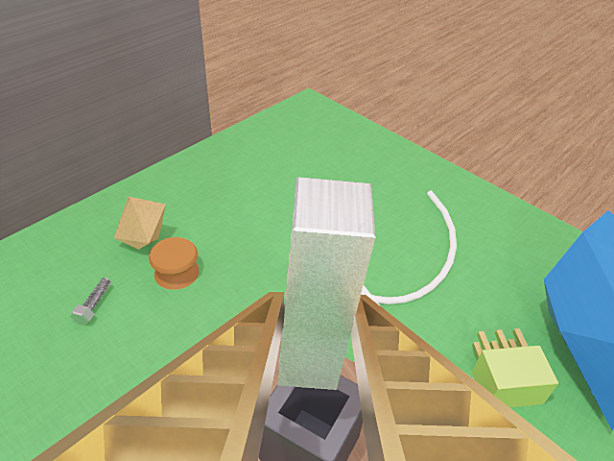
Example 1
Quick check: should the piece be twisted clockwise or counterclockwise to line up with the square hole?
clockwise
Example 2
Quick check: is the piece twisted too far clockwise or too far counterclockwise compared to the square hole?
counterclockwise
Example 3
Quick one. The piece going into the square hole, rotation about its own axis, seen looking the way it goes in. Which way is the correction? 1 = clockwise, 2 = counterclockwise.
1
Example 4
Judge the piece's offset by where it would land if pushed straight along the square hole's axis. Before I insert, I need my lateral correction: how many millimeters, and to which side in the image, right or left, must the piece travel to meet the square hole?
3.1 mm, right
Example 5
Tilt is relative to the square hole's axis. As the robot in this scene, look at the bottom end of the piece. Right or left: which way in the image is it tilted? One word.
left
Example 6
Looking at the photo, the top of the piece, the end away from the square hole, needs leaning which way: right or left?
left
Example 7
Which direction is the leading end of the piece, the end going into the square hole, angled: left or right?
left
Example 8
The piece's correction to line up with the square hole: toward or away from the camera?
Toward
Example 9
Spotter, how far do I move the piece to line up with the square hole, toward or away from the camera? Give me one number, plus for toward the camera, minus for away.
+1.5 mm
